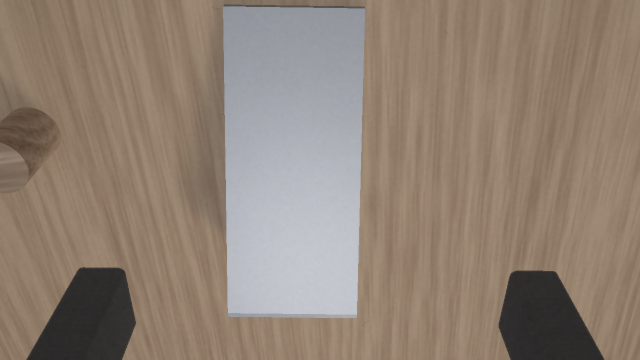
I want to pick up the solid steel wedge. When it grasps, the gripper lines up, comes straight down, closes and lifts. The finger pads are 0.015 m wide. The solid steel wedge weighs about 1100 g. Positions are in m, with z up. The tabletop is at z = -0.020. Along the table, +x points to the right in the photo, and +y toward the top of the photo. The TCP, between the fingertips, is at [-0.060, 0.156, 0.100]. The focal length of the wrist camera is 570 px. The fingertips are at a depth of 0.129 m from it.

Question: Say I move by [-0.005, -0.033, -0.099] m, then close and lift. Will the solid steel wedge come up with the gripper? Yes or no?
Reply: Yes

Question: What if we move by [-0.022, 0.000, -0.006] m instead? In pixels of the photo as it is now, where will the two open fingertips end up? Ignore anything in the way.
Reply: [47, 278] and [403, 280]
